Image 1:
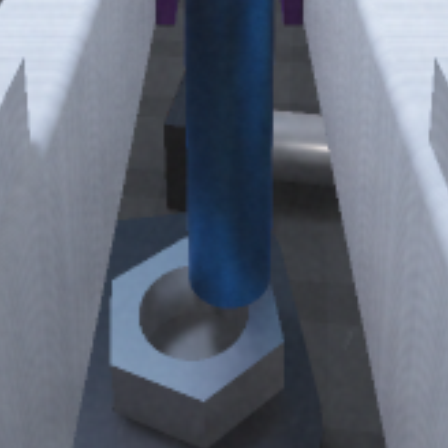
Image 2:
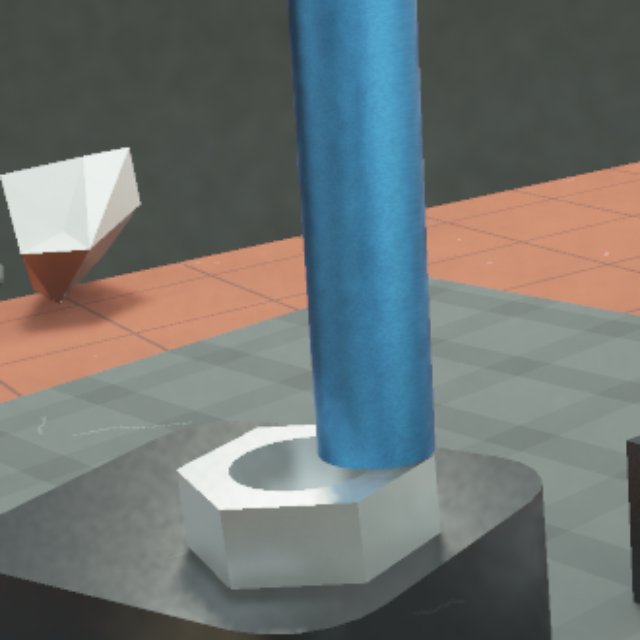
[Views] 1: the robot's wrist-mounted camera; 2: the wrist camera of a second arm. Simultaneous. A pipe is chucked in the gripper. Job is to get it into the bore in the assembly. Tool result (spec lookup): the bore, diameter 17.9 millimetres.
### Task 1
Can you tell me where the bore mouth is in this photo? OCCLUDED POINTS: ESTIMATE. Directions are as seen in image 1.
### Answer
x=193, y=309
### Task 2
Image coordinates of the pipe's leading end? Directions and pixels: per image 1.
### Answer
x=229, y=274
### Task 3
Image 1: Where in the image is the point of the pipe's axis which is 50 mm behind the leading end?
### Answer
x=229, y=9
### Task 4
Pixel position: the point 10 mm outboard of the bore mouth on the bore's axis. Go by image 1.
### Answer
x=192, y=261
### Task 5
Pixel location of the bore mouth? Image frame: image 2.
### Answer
x=303, y=462
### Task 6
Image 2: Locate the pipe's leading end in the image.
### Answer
x=376, y=449
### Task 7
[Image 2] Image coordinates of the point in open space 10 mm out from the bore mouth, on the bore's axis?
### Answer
x=294, y=382
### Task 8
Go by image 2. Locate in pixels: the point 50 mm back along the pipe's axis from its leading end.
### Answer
x=352, y=13
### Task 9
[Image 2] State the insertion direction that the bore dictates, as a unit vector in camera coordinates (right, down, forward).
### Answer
[0.10, 0.93, 0.34]
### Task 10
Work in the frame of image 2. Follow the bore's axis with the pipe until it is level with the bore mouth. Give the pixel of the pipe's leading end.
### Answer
x=376, y=453
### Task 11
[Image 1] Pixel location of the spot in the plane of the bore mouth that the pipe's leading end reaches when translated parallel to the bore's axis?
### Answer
x=229, y=276
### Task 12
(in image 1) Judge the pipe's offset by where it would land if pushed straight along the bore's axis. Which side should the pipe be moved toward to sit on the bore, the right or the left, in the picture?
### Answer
left
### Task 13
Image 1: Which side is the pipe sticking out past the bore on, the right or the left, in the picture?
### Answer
right
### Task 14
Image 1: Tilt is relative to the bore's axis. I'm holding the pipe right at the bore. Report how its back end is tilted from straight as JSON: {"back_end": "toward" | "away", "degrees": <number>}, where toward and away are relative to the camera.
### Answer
{"back_end": "away", "degrees": 3}
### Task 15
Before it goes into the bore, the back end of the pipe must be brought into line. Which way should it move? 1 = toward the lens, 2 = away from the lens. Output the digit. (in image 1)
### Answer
1
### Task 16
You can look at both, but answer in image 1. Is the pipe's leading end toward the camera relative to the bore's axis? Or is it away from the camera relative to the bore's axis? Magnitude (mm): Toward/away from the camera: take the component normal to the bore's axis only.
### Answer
away, 6.2 mm
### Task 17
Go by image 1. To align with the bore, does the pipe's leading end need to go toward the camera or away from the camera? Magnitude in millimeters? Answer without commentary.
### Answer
toward, 6.2 mm
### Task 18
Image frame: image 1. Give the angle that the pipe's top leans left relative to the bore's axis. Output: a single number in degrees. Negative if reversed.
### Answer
-1
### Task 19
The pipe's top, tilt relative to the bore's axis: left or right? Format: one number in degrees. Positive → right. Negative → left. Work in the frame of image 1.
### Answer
1
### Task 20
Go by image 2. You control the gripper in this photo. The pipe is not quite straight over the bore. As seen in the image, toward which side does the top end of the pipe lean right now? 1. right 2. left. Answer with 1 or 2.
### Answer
1
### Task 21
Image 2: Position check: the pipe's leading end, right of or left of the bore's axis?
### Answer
right
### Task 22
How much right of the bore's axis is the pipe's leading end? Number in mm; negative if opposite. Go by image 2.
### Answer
8.7
